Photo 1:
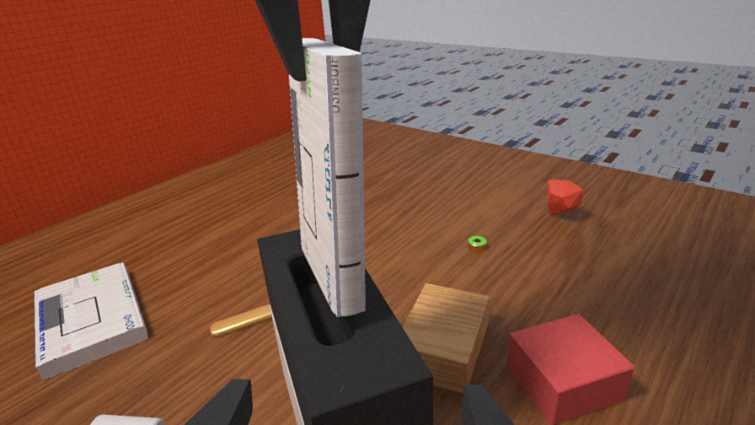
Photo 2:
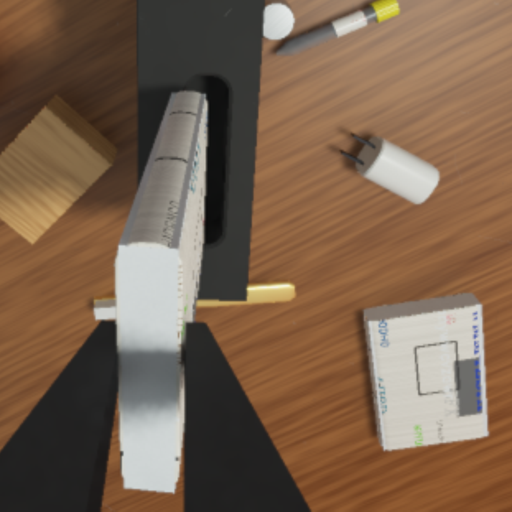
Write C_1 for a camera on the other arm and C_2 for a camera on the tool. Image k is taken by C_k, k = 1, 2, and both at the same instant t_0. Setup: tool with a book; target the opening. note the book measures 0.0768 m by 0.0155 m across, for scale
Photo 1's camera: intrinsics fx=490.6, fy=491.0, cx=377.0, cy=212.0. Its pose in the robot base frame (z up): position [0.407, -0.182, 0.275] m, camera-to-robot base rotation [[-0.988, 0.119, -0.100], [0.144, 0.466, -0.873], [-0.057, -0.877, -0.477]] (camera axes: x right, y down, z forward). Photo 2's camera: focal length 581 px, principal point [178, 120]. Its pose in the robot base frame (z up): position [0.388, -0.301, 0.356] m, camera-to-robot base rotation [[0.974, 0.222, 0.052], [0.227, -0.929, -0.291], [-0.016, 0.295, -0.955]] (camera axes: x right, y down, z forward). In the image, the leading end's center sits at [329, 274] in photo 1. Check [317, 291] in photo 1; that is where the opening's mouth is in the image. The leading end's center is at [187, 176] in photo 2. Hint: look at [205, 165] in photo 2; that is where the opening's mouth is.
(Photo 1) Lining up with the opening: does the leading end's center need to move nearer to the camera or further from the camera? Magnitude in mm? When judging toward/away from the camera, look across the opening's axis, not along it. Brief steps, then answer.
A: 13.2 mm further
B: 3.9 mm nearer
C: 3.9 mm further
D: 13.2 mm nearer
Photo 1: leading end at [329, 274], opening at [317, 291]
Photo 2: leading end at [187, 176], opening at [205, 165]
Let g be the gap along the axis, d the offset away from photo 1's camera, and s the offset to the right in photo 1
s ≈ 7.3 mm
In photo 1 it looks 8.0 mm out along the axis: 0.8 g + 0.6 d - 0.01 s = 8.0
In photo 2 it looks 4.2 mm out along the axis: 0.37 g + 0.89 d - 0.26 s = 4.2
Solving: g = 7.2 mm, d = 3.9 mm
Answer: B
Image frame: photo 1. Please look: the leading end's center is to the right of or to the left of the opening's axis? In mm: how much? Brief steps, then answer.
Leading end at [329, 274], opening at [317, 291]
Gap along the axis ≈ 7.1 mm
Pushed straight in, it lands at [331, 285]
Its miss has a component of 14.1 px to the right
Scale that way ≈ 1.92 px/mm
Offset = 14.1 / 1.92 = 7.3 mm
Answer: 7.3 mm right
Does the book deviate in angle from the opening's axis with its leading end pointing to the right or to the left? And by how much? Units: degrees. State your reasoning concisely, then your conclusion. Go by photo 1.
Leading end at [329, 274]
50 mm back along its center line: [325, 184]
If it were straight, that would be at [318, 187]
The difference has a component of 7.2 px to the right
At about 2.11 px/mm, that's 7.2 / 2.11 = 3.4 mm
Its back end leans asin(3.4 / 50) = 4° that way, so its leading end points to the left
Answer: 4° left
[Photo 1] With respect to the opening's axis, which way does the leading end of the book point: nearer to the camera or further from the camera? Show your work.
If it were straight, the book would be seen about 55° from end-on
It's seen about 59° from end-on
Its back end leans 59 - 55 = 4° further from the camera, so its leading end points nearer to the camera
Answer: nearer
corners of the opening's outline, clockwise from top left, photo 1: [285, 257], [316, 249], [358, 335], [320, 347]
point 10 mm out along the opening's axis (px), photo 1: [315, 276]
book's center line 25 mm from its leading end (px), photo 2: [181, 204]
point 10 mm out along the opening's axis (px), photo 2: [205, 174]
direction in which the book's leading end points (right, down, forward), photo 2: [0.10, -0.35, 0.93]
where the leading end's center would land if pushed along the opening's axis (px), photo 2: [187, 170]
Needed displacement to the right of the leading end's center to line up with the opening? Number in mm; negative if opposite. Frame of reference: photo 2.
8.1
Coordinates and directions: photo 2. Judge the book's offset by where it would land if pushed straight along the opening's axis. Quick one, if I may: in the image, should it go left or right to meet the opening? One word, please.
right
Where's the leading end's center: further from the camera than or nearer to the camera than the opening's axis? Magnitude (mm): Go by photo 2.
2.1 mm further
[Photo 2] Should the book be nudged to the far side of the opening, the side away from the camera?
No
